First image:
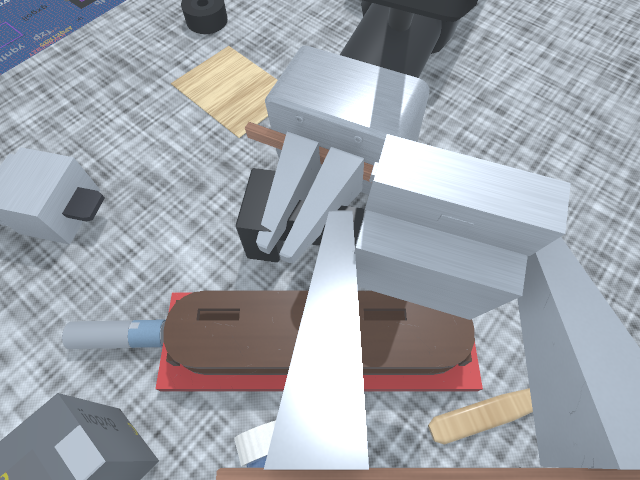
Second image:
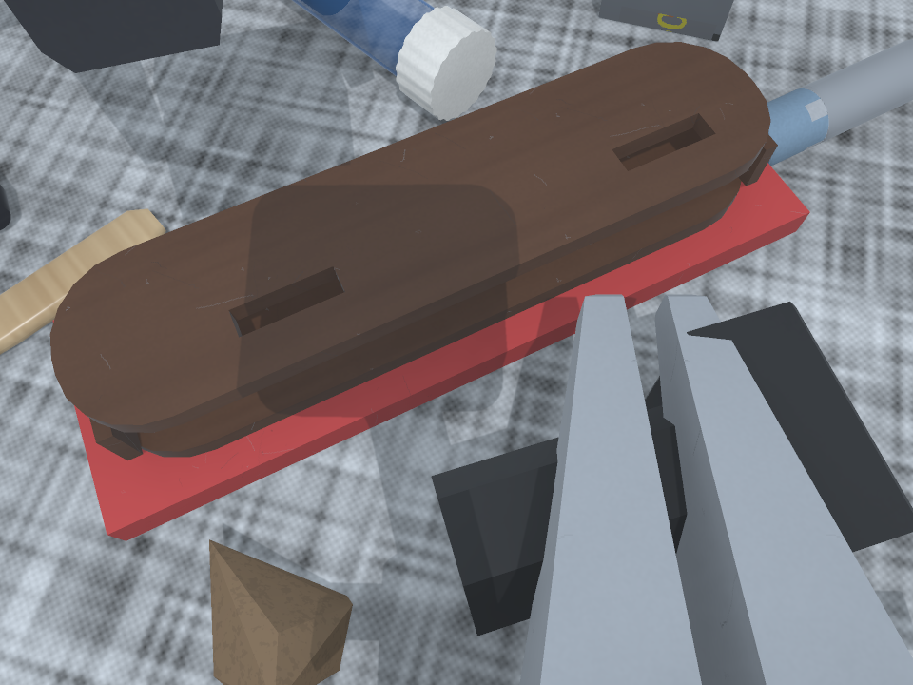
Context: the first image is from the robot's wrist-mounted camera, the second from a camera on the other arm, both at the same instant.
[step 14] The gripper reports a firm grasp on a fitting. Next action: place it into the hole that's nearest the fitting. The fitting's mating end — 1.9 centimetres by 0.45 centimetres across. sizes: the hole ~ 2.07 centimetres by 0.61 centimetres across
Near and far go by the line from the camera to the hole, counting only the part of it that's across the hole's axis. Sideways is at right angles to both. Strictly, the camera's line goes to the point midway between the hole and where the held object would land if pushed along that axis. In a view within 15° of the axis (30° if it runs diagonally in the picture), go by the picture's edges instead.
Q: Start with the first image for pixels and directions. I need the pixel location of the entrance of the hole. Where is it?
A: (385, 314)

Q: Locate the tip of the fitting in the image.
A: (406, 267)

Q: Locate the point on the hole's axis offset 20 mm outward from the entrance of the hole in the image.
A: (391, 300)

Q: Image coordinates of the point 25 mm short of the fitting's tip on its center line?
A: (424, 244)

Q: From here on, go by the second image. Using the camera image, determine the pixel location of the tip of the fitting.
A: (148, 48)

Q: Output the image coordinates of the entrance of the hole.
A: (287, 301)

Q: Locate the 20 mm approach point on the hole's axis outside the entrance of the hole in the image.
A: (254, 241)

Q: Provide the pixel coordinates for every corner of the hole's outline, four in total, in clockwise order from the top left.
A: (228, 310), (333, 266), (345, 292), (238, 337)

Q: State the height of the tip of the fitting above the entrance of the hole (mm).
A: 57.5

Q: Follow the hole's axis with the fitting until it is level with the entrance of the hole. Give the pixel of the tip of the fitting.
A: (286, 300)

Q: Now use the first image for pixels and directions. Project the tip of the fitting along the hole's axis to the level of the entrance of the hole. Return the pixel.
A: (385, 314)

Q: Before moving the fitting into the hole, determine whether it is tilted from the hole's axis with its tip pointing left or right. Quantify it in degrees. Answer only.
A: 4.6° left

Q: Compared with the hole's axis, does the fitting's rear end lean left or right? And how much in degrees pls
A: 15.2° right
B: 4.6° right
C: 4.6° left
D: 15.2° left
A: B

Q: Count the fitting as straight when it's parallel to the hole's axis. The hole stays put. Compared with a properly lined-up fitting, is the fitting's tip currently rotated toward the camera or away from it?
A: The tip is rotated 6.1° away from the camera.

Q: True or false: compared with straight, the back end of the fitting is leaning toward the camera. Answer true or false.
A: true

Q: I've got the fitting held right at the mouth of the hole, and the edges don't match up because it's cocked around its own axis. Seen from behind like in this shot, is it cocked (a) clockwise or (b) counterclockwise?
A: a

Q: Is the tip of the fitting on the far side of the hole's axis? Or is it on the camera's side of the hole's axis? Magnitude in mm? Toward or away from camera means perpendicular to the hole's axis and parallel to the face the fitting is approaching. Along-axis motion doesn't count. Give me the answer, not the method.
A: 0.2 mm to the camera's side

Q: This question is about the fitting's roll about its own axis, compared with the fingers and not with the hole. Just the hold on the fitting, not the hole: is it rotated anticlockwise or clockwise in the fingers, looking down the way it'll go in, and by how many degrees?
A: Clockwise, 16.7°

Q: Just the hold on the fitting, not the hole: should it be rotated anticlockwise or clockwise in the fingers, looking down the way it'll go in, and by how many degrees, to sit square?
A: Anticlockwise, 16.7°

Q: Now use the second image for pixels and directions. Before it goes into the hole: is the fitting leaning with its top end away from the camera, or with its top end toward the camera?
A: away

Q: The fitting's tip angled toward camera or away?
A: toward
